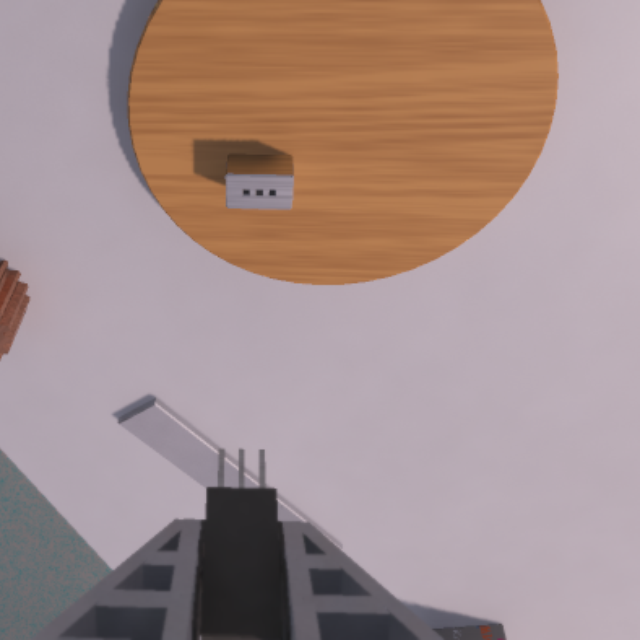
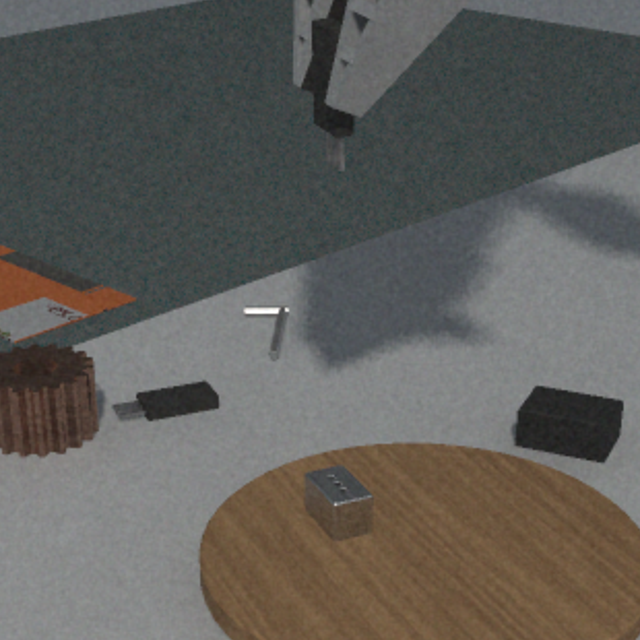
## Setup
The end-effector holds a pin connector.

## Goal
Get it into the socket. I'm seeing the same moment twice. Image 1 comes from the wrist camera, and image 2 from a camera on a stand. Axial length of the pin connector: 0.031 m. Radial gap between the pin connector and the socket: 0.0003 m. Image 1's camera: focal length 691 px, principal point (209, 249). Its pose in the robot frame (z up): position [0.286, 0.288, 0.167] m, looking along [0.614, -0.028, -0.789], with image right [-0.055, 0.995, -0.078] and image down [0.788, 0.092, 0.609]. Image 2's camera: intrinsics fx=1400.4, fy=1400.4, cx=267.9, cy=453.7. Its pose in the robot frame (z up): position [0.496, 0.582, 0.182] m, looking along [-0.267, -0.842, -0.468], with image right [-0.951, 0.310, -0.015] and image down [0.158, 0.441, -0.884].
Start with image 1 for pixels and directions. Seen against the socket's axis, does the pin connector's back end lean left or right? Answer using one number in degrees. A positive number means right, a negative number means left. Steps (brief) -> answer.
Tip at (241, 450)
20 mm back along its center line: (241, 564)
If it were straight, that would be at (236, 561)
The difference has a component of 5.3 px right
At about 6.56 px/mm, that's 5.3 / 6.56 = 0.8 mm
Its back end leans asin(0.8 / 20) = 2° that way, so its tip points left
=> 2
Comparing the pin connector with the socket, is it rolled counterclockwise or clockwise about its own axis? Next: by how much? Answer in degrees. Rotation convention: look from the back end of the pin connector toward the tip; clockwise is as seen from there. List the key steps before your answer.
Across its tip, its midline runs from (218, 450) to (264, 451)
Matched to the socket, that would run from (218, 450) to (264, 451)
So it's rolled about 0°
=> 0°
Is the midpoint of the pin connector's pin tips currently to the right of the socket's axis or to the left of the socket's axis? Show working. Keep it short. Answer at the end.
Tip at (241, 450), socket at (259, 192)
Gap along the axis ≈ 81.0 mm
Pushed straight in, it lands at (254, 196)
Its miss has a component of 4.7 px left
Scale that way ≈ 3.75 px/mm
Offset = 4.7 / 3.75 = 1.3 mm
=> left
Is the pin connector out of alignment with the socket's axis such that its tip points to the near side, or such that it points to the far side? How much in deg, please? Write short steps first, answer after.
Tip at (241, 450)
20 mm back along its center line: (241, 564)
If it were straight, that would be at (236, 561)
The difference has a component of 2.8 px to the far side
At about 3.38 px/mm, that's 2.8 / 3.38 = 0.8 mm
Its back end leans asin(0.8 / 20) = 2° that way, so its tip points to the near side
=> 2° to the near side
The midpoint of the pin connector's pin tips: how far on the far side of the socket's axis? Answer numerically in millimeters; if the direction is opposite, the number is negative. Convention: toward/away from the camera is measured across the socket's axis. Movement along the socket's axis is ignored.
1.2
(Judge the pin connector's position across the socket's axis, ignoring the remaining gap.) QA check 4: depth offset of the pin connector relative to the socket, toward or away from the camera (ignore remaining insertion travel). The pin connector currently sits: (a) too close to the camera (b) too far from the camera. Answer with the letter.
b
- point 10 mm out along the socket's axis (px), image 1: (258, 214)
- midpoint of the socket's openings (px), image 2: (338, 483)
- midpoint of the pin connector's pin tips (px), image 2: (334, 165)
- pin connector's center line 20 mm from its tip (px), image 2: (333, 76)
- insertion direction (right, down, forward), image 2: [0.02, 0.88, 0.47]
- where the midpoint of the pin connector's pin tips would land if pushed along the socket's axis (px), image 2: (332, 482)
